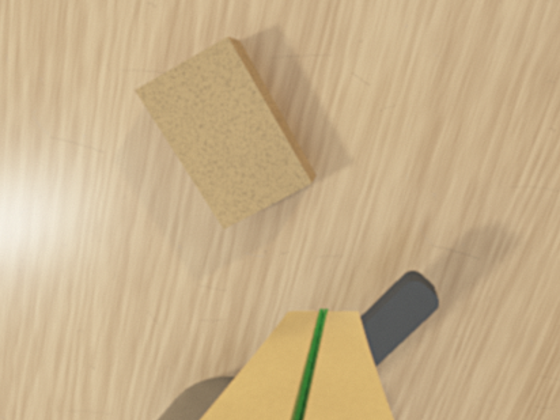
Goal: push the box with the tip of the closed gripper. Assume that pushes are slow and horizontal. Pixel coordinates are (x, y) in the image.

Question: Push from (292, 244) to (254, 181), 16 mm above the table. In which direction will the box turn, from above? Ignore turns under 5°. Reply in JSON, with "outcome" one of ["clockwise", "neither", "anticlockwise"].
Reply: {"outcome": "neither"}
